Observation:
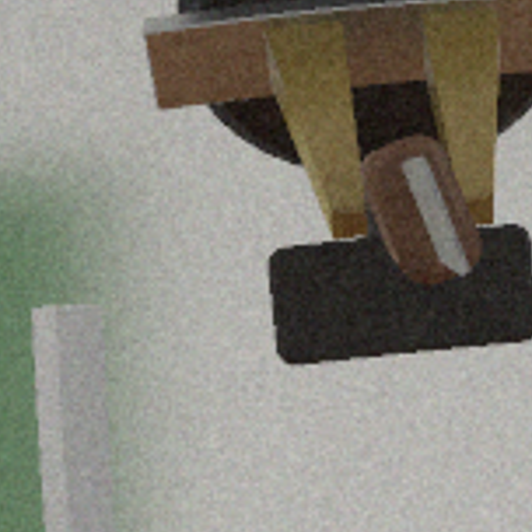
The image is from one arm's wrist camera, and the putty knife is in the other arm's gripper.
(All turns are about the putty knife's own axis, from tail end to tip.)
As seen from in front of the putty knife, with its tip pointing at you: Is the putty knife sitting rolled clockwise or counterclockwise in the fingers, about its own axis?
counterclockwise
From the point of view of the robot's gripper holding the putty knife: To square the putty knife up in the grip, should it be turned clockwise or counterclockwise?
counterclockwise
